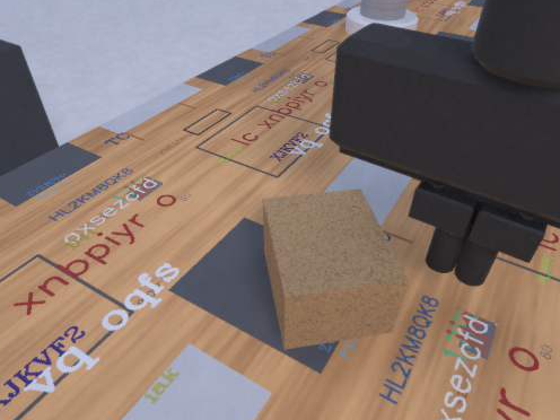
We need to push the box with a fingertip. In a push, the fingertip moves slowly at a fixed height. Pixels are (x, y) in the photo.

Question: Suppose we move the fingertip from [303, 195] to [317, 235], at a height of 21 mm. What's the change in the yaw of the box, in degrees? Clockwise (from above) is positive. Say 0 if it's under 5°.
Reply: 0

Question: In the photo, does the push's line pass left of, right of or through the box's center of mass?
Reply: Through it

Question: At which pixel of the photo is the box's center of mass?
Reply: [325, 263]
